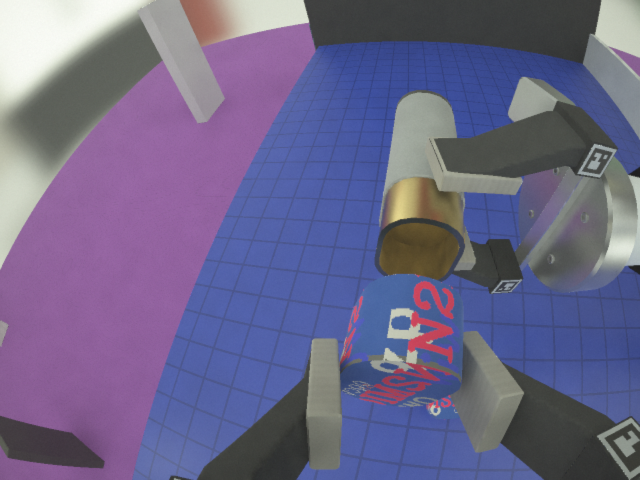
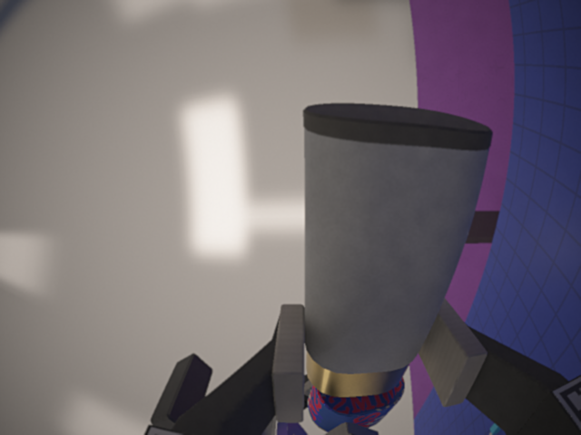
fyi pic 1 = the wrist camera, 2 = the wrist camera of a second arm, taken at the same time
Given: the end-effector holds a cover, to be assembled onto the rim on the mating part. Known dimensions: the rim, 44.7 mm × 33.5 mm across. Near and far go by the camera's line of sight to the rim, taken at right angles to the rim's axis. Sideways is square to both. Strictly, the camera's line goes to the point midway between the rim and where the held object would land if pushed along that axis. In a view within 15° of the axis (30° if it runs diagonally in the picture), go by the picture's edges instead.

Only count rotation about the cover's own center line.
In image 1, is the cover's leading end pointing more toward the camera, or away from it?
away
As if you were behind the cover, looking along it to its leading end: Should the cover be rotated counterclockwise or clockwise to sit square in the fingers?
counterclockwise
